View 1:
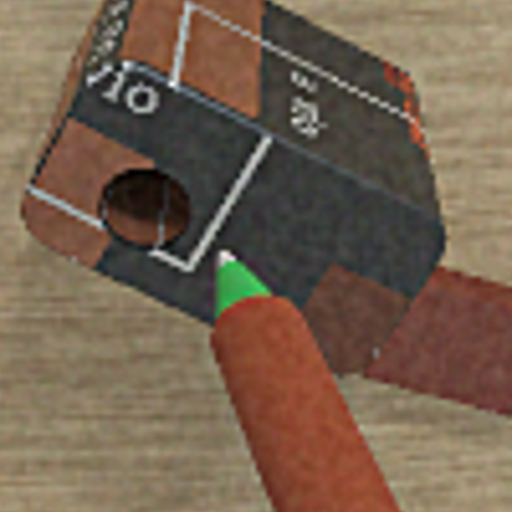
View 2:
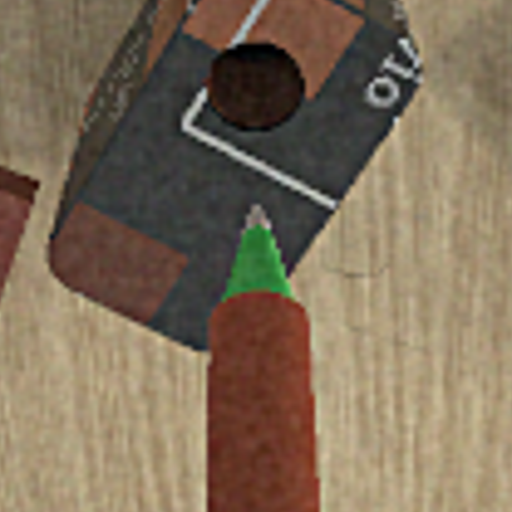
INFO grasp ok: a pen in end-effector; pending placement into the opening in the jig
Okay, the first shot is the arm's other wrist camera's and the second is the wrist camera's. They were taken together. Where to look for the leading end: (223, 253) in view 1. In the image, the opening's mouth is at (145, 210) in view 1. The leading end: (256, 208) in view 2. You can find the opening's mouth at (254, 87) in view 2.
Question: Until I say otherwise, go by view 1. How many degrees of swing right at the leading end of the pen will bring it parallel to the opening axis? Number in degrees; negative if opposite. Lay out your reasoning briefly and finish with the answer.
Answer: Leading end at (223, 253)
30 mm back along its center line: (280, 387)
If it were straight, that would be at (213, 395)
The difference has a component of 66.2 px right
At about 9.67 px/mm, that's 66.2 / 9.67 = 6.8 mm
Its back end leans asin(6.8 / 30) = 13° that way, so its leading end points left
Answer: 13
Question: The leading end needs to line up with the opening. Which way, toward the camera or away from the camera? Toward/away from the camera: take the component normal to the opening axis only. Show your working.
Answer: View 1: leading end at (223, 253), opening at (145, 210)
View 2: leading end at (256, 208), opening at (254, 87)
Let g be the gap along the axis, d the offset away from view 1's camera, and s the offset to the right in view 1
s ≈ 10.4 mm
In view 1 it looks 3.4 mm out along the axis: 0.48 g + 0.88 d - 0.05 s = 3.4
In view 2 it looks 0.1 mm across the axis (right is positive): -0.98 d - 0.18 s = 0.1
Solving: g = 11.9 mm, d = -2.0 mm
Answer: away
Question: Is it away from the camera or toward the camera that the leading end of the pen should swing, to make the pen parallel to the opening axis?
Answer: toward
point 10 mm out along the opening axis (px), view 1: (138, 248)
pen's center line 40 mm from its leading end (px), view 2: (262, 473)
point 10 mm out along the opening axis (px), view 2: (254, 119)
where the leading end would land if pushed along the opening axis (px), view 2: (256, 165)
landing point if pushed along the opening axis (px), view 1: (226, 207)
